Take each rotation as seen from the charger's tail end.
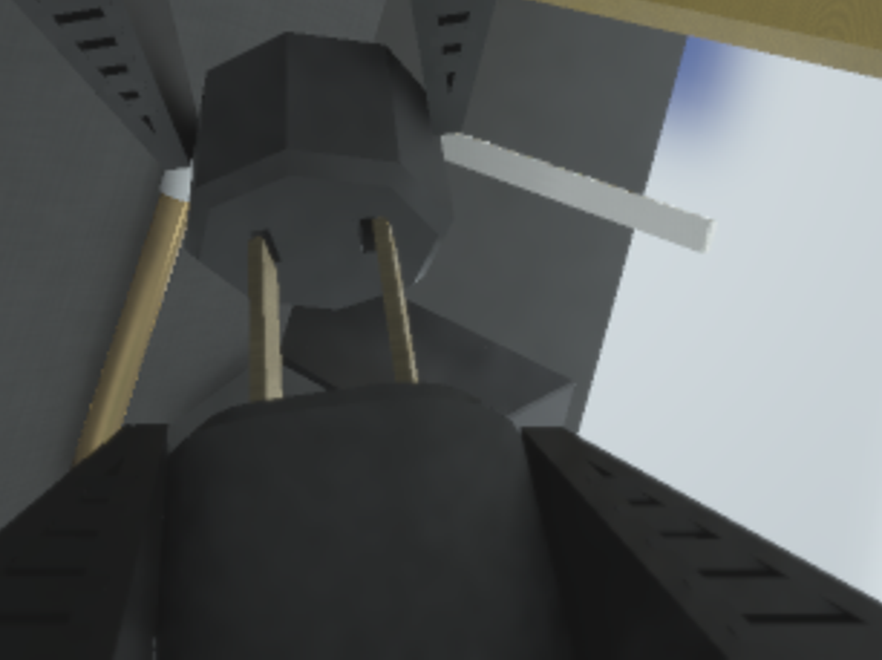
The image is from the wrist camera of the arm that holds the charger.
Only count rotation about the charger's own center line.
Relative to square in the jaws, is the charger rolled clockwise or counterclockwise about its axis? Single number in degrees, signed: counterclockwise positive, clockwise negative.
16
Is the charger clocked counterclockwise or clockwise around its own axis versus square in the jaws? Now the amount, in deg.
16° counterclockwise
